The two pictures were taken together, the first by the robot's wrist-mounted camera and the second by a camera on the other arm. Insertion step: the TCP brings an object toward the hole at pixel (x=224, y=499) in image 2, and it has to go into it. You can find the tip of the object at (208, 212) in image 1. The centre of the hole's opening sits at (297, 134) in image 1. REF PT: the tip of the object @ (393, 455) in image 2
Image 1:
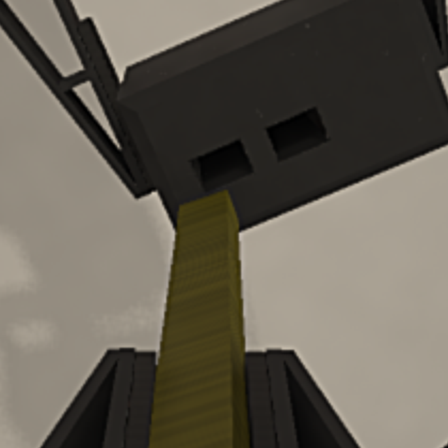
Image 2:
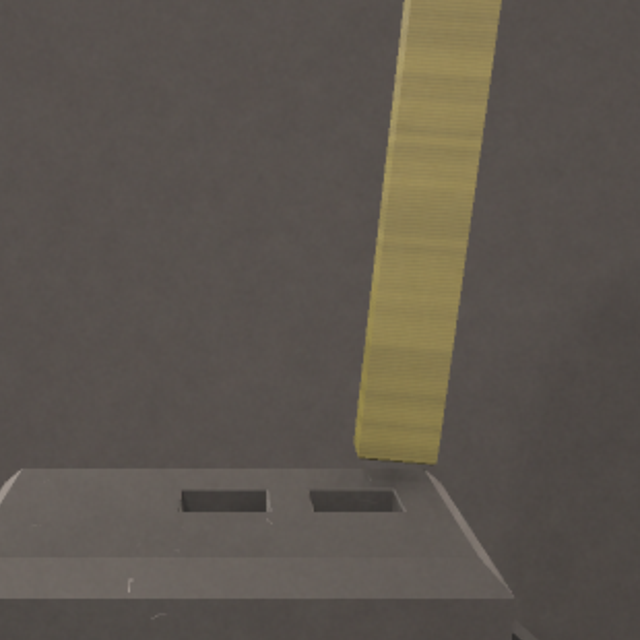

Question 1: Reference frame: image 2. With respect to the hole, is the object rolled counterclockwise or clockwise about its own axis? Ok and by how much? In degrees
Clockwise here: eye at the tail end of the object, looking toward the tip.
3.1° clockwise
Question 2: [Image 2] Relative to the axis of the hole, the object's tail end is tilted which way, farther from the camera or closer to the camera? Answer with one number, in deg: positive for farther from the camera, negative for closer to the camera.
1.3
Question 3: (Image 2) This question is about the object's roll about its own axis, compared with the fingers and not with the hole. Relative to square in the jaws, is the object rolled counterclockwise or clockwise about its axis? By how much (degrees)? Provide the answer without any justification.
20.1° counterclockwise
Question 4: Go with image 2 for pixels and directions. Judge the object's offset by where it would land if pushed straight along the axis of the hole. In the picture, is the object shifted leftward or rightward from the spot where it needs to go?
It's shifted rightward.
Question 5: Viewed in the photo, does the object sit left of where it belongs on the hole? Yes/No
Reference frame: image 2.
No
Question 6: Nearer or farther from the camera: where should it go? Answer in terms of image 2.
nearer
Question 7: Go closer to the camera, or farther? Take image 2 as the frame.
Closer.
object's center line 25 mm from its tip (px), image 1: (206, 275)
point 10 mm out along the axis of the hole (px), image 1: (307, 148)
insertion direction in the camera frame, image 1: [-0.03, -0.21, 0.98]
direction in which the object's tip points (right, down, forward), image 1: [0.03, -0.25, 0.97]
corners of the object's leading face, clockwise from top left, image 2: (353, 444), (428, 451), (436, 466), (357, 459)
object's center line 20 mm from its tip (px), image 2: (420, 248)
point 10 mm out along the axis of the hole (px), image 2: (224, 396)
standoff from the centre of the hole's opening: 3 mm
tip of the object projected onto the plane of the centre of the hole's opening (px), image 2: (392, 481)
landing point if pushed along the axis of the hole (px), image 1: (207, 207)
